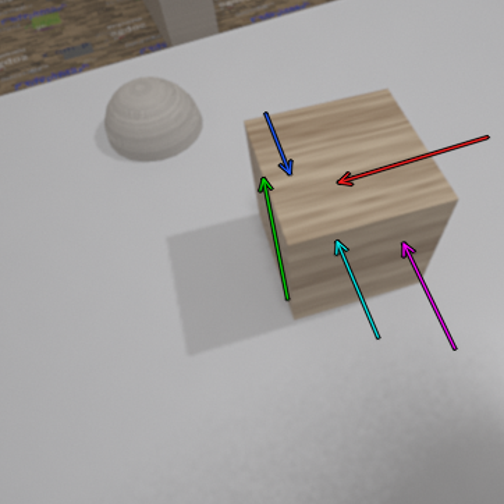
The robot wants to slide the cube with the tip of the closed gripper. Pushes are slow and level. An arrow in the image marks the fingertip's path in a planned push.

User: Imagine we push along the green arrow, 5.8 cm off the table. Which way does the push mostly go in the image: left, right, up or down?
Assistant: up

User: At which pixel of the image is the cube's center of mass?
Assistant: (339, 208)

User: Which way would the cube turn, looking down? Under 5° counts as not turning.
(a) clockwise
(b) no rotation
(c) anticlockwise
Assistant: a
